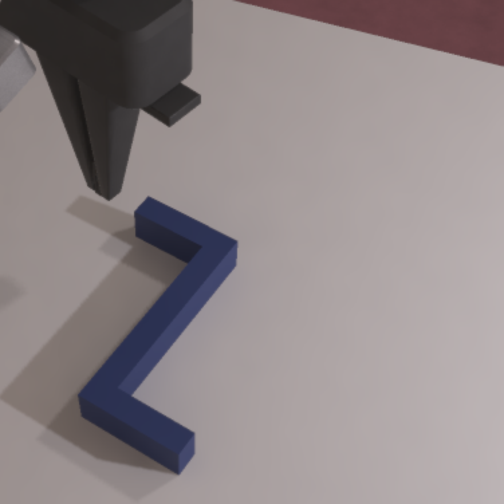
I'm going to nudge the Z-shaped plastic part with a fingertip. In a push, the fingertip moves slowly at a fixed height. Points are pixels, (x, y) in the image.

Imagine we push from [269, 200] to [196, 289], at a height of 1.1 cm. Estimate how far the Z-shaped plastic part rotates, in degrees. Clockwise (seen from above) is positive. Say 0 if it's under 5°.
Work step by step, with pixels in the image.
In the image, it goes mostly down.
The center of mass is at [162, 325].
The push's line passes through the center of mass.
Pushing down, through the center of mass, slides it with almost no turn.
Answer: 0
